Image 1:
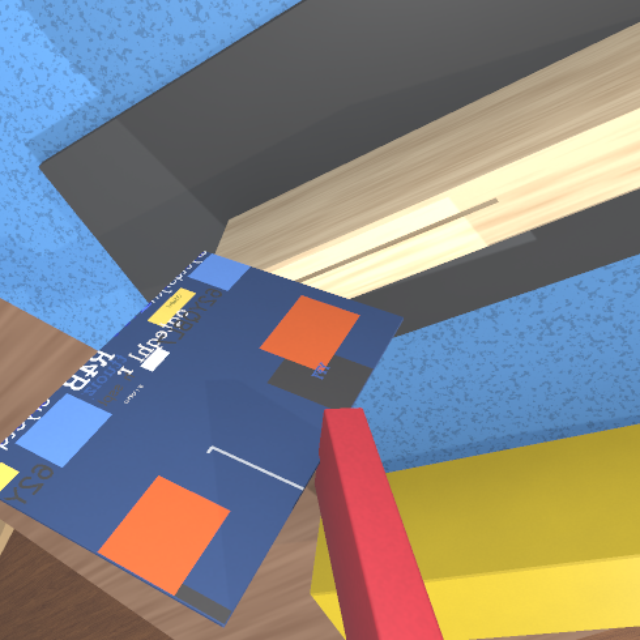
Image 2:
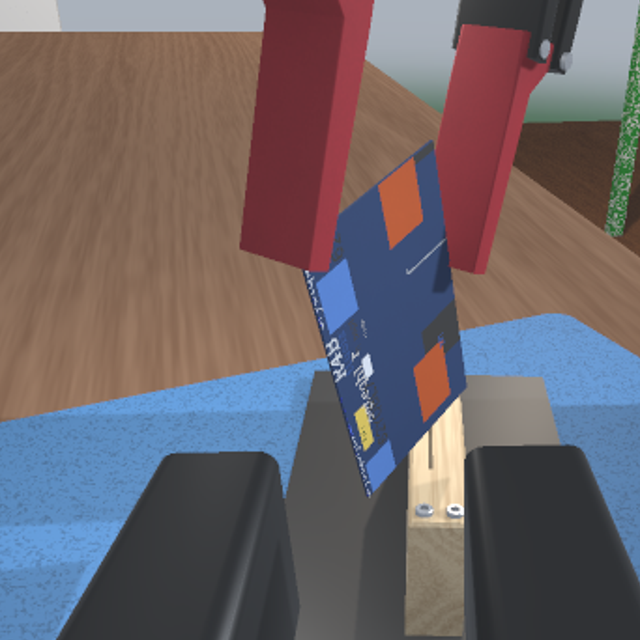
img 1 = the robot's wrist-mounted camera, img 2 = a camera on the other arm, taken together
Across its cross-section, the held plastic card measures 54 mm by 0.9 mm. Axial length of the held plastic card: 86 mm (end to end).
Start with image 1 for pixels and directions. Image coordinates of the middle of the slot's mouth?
(388, 244)
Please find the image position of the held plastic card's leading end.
(298, 283)
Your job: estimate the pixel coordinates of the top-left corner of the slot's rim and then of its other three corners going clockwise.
(295, 280), (491, 199), (494, 203), (298, 283)
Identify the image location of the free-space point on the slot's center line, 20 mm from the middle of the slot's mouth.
(384, 293)
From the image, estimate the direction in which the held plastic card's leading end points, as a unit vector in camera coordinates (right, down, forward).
[0.51, -0.48, 0.71]
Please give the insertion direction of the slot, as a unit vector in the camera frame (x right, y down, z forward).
[0.24, -0.55, 0.80]
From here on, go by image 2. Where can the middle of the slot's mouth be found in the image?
(430, 424)
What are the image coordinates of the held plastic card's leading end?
(419, 439)
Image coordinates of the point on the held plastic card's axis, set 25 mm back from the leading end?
(407, 379)
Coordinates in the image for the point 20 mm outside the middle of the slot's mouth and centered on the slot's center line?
(432, 372)
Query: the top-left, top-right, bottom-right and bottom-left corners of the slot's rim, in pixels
(427, 388), (431, 388), (433, 467), (428, 467)
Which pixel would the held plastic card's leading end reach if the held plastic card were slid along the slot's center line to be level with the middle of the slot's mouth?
(418, 460)
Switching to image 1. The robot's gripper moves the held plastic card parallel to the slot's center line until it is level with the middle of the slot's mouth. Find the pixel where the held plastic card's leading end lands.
(302, 265)
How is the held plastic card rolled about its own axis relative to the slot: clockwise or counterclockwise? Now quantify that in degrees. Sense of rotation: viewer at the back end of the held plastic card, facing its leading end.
clockwise, 36°
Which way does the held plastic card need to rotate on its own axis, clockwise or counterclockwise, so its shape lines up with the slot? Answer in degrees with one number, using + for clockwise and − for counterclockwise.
-36
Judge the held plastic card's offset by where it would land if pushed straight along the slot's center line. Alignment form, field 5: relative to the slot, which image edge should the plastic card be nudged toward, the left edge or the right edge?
Right edge
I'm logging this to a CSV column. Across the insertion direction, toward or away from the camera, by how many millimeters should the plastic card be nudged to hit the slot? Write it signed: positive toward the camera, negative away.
10.3
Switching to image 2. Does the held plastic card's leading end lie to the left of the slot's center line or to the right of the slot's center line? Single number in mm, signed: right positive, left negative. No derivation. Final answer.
-3.3
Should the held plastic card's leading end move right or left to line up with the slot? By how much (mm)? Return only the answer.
right, 3.3 mm
